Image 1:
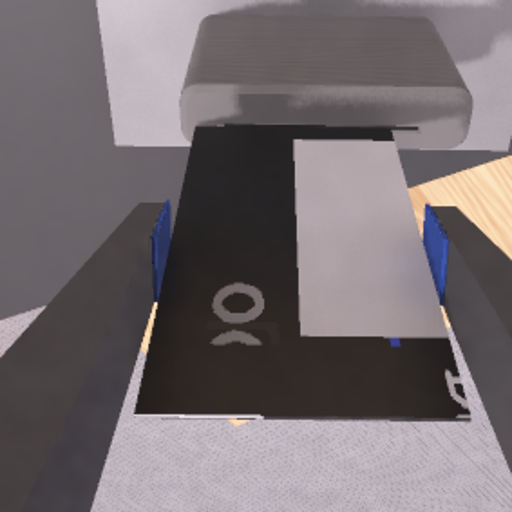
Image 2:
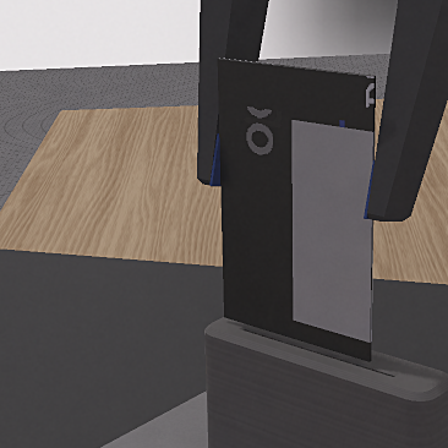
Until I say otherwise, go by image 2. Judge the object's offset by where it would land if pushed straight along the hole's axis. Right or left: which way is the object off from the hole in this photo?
It's off to the left.
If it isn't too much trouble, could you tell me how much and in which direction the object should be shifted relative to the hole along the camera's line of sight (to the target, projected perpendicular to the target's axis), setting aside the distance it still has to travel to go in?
5 mm toward the camera
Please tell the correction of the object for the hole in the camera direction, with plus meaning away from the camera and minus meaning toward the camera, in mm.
-5 mm
